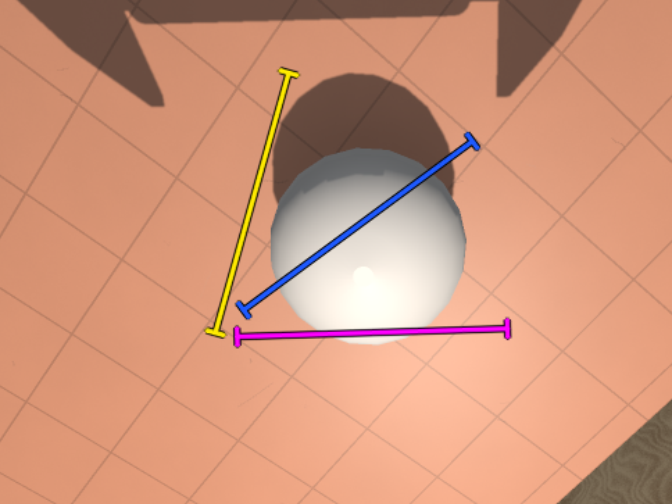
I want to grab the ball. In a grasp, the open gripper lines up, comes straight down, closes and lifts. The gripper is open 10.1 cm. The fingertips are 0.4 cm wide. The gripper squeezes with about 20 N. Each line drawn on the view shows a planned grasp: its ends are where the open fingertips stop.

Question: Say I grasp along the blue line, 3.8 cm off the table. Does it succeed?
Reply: Yes.
